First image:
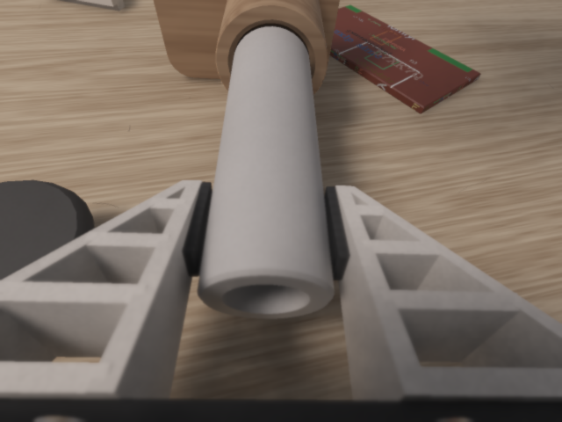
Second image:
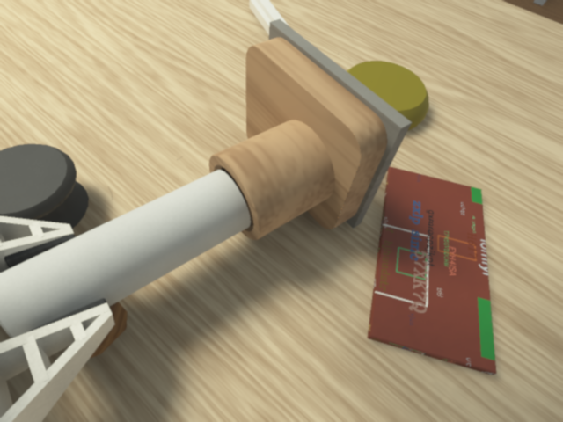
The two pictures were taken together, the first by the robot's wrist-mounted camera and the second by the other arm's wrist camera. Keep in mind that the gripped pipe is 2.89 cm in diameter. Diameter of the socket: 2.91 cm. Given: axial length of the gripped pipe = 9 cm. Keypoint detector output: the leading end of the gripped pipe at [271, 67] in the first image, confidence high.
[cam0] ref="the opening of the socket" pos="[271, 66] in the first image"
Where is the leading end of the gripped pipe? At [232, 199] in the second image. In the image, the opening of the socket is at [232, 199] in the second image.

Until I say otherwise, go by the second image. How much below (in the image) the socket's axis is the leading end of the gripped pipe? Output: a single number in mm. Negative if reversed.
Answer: 0
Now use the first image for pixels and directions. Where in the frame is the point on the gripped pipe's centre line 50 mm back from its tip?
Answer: [269, 163]
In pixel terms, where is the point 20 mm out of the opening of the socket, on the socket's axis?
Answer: [270, 98]
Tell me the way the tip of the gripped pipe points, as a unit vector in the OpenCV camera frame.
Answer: [0.00, -0.82, 0.57]
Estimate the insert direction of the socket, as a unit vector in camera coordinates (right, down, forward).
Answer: [0.00, -0.82, 0.57]
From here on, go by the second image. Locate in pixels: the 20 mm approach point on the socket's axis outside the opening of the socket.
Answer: [192, 219]
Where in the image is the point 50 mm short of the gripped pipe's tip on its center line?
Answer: [123, 256]
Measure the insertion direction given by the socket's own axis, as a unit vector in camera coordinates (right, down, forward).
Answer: [0.80, -0.46, 0.38]
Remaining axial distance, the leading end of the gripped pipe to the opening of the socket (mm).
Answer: 0 mm
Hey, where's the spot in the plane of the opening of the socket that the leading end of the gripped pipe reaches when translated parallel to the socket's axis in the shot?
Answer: [232, 199]
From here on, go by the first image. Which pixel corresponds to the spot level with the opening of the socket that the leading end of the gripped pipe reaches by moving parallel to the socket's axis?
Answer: [271, 66]
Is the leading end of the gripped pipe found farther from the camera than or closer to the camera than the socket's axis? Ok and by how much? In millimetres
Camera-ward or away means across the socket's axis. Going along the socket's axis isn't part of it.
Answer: 0 mm
